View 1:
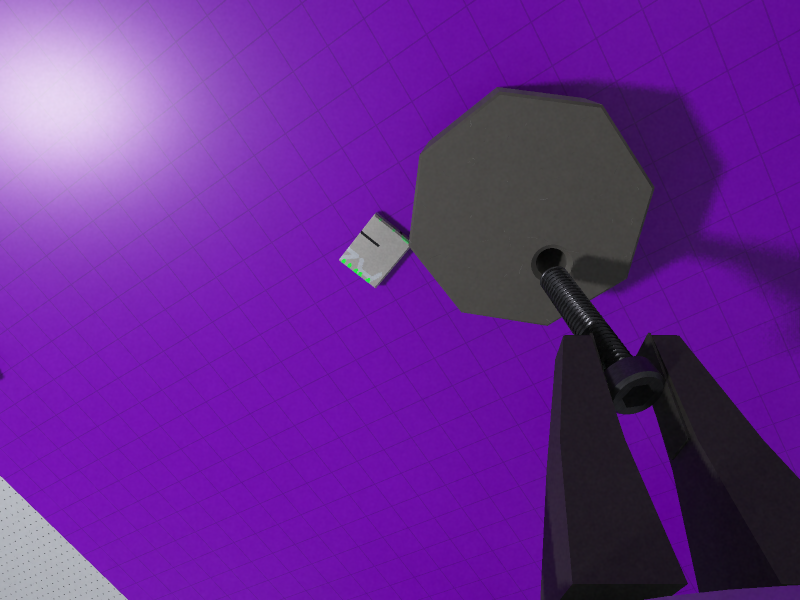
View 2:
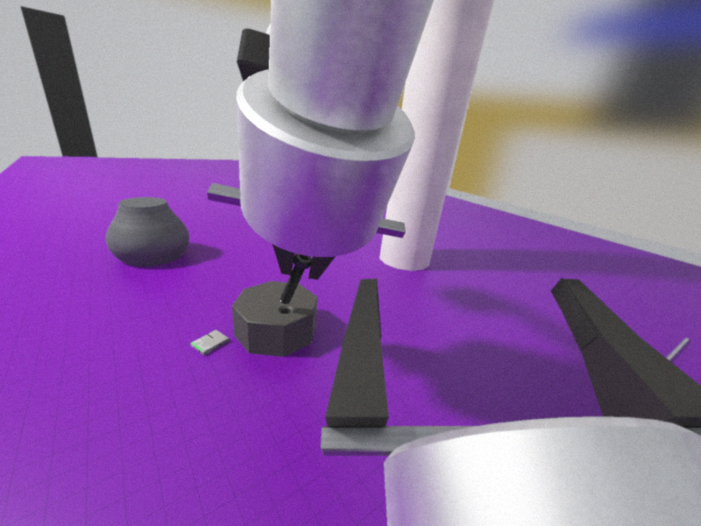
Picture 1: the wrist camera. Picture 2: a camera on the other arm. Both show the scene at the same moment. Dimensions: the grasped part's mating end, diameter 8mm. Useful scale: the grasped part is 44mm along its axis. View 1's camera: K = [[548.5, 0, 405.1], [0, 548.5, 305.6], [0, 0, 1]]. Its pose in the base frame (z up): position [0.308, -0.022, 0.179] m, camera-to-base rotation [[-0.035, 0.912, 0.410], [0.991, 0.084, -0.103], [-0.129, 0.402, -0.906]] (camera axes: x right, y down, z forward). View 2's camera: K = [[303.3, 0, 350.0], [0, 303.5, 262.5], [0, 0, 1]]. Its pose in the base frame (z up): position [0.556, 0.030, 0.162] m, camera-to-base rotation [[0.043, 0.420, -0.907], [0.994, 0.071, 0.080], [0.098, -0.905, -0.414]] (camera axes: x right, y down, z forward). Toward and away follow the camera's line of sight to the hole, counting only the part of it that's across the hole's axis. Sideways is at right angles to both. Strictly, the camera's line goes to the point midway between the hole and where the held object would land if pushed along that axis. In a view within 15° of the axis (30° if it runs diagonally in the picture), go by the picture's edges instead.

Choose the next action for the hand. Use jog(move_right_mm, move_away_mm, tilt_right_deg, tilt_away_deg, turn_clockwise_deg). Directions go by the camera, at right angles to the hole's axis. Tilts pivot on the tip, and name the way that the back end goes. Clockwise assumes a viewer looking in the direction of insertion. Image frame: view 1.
jog(0.8, -0.6, -11, -19, 0)
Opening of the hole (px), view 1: [551, 264]
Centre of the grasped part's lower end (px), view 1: [553, 277]
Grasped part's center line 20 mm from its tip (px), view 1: [586, 323]
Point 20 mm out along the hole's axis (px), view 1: [560, 290]
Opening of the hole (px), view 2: [285, 309]
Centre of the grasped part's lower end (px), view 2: [285, 300]
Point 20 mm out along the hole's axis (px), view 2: [286, 286]
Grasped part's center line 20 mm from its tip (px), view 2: [293, 282]
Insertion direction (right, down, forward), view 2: [-0.10, 0.90, 0.41]
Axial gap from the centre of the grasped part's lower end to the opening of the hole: 8.7 mm
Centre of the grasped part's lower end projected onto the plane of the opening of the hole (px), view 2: [284, 310]
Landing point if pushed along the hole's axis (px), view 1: [549, 266]
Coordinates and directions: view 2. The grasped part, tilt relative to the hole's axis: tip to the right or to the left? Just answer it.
Left
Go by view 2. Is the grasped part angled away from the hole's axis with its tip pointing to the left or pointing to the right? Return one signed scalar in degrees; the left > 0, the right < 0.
16
